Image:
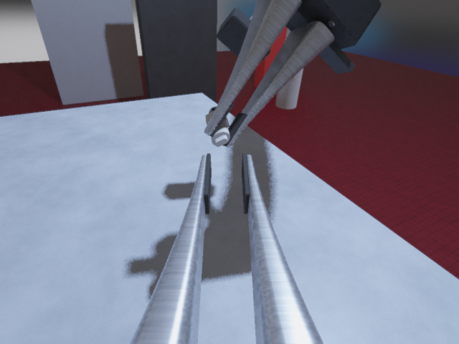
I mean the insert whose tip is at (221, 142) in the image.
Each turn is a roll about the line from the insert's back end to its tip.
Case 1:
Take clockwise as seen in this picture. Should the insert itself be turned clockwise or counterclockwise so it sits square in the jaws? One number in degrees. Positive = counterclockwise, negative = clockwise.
25

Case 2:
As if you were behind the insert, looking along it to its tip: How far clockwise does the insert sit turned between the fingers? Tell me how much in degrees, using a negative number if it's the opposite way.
-25

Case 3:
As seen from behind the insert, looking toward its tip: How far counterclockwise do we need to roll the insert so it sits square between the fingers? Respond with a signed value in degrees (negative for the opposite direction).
-25

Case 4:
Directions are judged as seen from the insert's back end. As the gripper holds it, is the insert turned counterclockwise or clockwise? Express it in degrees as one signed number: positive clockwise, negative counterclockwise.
-25
